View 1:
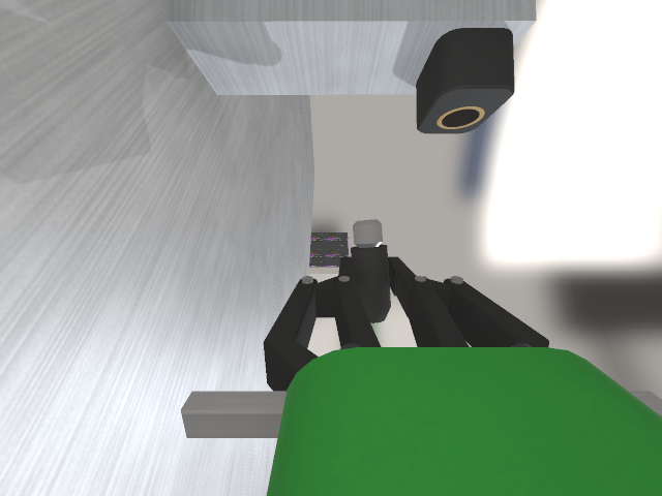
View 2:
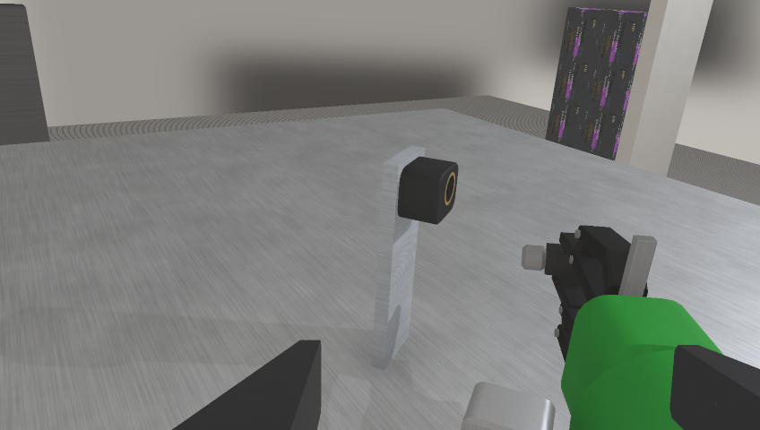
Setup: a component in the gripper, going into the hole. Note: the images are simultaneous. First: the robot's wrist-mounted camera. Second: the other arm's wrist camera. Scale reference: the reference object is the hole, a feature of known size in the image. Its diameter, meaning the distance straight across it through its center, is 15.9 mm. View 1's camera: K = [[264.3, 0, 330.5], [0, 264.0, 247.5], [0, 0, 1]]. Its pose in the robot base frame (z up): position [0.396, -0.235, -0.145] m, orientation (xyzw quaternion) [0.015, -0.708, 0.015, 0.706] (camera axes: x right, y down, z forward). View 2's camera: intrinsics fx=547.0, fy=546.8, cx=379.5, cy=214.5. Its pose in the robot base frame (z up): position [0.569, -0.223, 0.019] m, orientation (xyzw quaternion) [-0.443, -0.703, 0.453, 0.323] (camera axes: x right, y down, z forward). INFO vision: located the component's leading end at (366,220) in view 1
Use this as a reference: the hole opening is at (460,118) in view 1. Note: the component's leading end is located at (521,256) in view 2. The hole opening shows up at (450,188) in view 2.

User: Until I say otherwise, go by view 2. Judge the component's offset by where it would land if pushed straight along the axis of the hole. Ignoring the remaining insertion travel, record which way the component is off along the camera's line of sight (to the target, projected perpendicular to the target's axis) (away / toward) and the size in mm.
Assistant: Away, 32 mm
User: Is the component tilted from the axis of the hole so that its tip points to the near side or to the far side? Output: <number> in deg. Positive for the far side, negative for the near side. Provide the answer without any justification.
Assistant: -5.5
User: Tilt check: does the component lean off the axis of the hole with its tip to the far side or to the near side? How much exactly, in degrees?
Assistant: Near side, 5.5 degrees
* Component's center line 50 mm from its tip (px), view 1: (373,312)
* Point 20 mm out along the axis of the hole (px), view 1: (460,161)
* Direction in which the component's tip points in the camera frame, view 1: [-0.09, -0.99, -0.09]
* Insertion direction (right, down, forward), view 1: [0.00, -1.00, 0.04]
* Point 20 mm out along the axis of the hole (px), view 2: (483,195)
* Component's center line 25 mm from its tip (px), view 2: (564,260)
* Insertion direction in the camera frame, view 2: [-0.92, -0.20, 0.35]
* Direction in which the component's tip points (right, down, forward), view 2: [-0.96, -0.07, 0.26]
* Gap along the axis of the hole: 44 mm
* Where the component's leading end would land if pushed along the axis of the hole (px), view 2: (451,240)
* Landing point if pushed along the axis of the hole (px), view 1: (366,137)
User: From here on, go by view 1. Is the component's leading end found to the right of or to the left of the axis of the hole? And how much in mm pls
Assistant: Left, 44 mm
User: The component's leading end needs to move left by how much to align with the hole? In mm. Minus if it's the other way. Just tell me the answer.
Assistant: -44
